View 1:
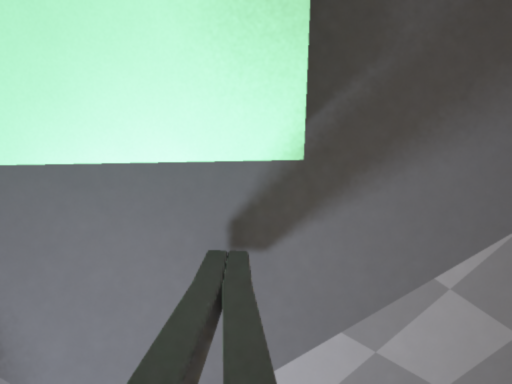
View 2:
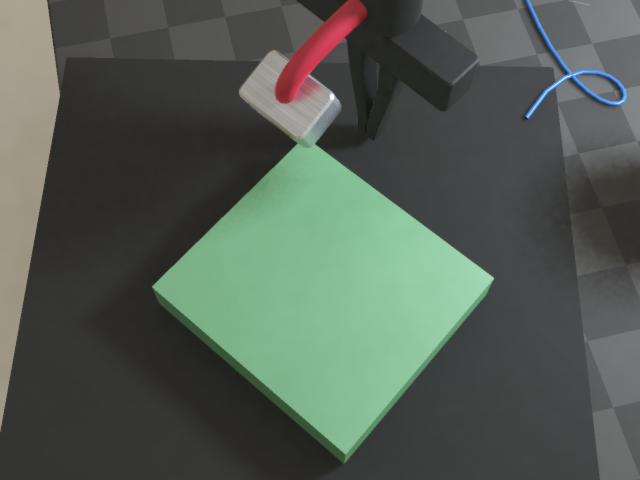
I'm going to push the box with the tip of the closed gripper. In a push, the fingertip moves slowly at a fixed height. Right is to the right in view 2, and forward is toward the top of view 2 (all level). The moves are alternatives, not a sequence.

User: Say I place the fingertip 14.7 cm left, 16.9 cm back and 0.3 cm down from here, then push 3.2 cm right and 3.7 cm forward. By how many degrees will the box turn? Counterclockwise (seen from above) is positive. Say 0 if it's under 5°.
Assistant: -10

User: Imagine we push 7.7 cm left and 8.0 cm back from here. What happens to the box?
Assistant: It slides, and turns counterclockwise by about 25° (seen from above).

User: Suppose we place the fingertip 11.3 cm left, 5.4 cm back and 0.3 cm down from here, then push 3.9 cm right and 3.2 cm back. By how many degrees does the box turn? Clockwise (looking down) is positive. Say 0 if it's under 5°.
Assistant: 0

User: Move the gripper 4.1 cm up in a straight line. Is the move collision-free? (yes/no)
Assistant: yes

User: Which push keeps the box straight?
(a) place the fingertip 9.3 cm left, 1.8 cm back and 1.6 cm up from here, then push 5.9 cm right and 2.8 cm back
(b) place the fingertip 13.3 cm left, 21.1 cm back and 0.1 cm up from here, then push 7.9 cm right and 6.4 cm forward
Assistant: (b)

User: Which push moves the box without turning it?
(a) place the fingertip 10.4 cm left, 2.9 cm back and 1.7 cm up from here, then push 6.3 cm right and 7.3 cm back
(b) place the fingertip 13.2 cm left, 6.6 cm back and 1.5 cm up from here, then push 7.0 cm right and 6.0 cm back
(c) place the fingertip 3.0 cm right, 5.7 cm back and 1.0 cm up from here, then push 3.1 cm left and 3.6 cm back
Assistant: (c)

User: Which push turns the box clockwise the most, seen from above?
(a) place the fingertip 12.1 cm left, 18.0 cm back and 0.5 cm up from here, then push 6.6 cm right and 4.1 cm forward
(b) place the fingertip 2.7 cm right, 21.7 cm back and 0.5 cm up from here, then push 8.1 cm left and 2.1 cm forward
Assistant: (b)

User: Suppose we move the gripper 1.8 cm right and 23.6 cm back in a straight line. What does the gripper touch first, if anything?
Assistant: The box

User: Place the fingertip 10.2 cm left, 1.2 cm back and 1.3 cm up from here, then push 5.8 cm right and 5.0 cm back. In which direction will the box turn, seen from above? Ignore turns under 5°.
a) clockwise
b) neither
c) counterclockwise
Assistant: a

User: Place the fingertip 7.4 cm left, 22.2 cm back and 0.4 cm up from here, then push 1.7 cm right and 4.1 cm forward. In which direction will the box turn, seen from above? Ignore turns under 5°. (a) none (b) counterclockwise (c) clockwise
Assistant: a
